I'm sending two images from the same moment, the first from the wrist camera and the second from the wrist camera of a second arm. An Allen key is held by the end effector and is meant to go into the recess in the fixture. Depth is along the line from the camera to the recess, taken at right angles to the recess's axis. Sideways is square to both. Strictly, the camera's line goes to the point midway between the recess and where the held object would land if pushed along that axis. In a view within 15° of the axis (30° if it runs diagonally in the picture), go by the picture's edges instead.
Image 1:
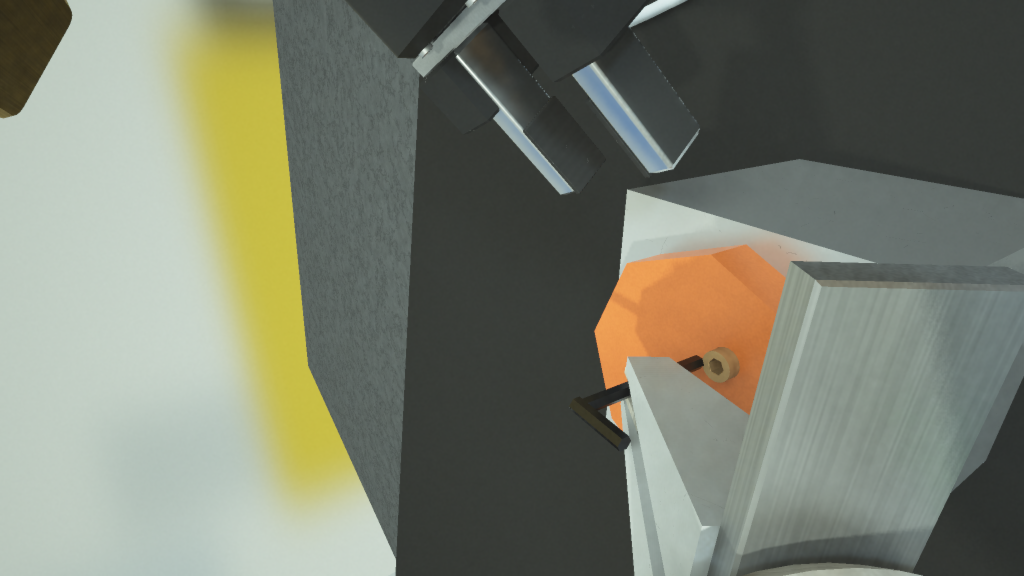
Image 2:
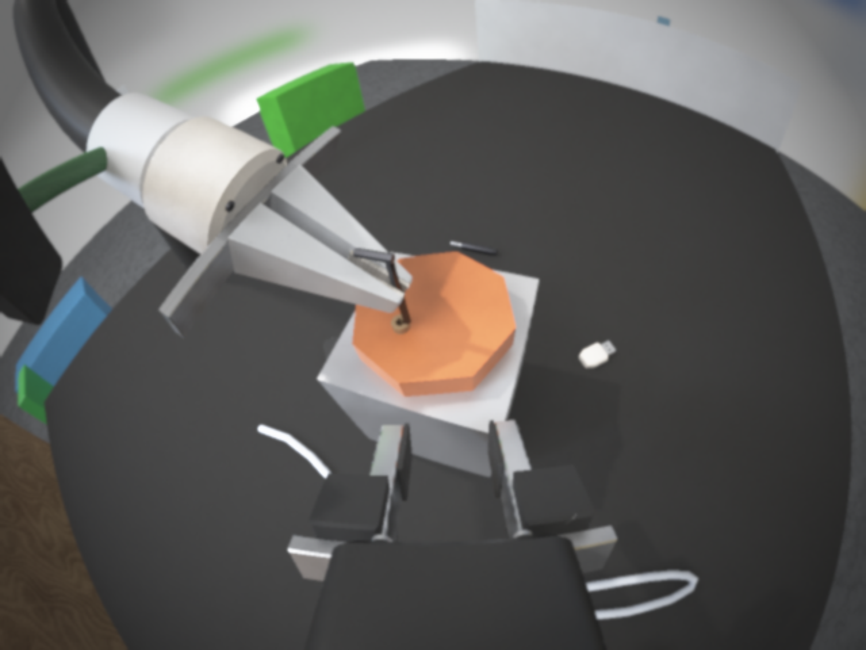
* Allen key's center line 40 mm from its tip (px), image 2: [390, 266]
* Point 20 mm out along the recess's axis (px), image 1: [667, 388]
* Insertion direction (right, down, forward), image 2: [0.11, 0.58, 0.81]
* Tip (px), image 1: [698, 361]

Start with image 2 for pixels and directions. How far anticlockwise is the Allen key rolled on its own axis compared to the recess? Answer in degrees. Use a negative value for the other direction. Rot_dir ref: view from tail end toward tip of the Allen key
-1

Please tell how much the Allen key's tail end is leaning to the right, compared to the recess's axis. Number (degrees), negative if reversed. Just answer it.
-1

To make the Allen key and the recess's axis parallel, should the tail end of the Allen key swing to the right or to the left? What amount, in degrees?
Right, 1°
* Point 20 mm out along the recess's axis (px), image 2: [392, 296]
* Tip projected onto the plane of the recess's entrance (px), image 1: [703, 359]
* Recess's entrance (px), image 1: [715, 366]

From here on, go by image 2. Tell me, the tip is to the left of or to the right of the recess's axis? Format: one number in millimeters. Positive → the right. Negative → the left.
+3.6

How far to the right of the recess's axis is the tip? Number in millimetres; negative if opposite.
+3.6
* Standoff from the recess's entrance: 1.9 mm
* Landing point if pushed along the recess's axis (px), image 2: [408, 323]
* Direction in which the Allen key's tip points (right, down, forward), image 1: [0.84, -0.19, 0.51]
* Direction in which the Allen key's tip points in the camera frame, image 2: [0.11, 0.56, 0.82]
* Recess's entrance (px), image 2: [400, 321]
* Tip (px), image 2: [407, 321]

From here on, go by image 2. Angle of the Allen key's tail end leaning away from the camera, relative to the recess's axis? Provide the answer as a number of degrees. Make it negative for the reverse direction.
-1

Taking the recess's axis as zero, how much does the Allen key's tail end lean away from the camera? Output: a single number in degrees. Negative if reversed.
-1

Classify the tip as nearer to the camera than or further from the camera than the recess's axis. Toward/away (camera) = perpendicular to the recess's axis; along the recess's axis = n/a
Nearer

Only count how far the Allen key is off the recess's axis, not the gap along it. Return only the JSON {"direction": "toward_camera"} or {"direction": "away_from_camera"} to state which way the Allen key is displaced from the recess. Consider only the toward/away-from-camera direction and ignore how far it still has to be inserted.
{"direction": "toward_camera"}

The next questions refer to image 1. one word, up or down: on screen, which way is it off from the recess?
up

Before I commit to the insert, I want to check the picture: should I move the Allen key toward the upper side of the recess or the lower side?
Move it toward the lower side in the picture.

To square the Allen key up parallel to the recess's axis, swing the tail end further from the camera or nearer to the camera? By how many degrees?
Further, 1°
